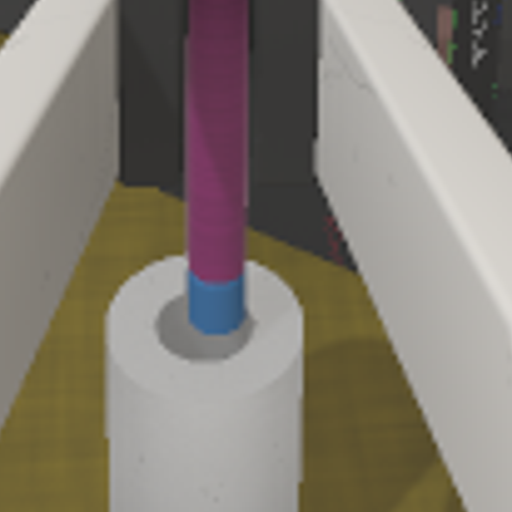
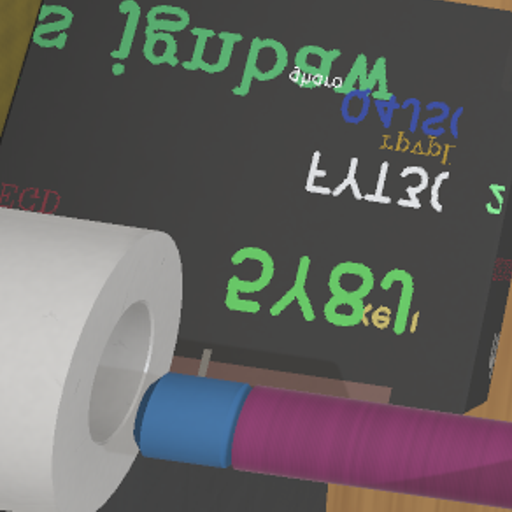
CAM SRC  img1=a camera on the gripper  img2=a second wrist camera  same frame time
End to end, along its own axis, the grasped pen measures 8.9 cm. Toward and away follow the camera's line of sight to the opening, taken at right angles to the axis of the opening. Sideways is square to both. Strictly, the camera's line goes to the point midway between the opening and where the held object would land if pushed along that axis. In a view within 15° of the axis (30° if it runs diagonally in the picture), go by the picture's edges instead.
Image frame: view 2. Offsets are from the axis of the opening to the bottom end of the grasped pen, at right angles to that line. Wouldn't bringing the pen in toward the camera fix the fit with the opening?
No
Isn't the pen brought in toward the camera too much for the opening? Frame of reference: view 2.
Yes
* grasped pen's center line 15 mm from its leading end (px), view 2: (315, 436)
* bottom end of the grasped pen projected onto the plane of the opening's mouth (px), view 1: (216, 342)
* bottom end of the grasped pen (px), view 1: (216, 319)
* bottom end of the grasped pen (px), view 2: (147, 412)
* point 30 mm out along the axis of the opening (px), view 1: (205, 128)
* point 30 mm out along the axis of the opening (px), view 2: (451, 419)
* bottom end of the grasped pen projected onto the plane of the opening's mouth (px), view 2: (105, 406)
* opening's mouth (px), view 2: (122, 371)
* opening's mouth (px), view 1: (204, 323)
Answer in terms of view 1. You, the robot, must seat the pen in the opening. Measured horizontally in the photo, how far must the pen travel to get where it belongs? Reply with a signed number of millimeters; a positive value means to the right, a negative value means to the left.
-1 mm
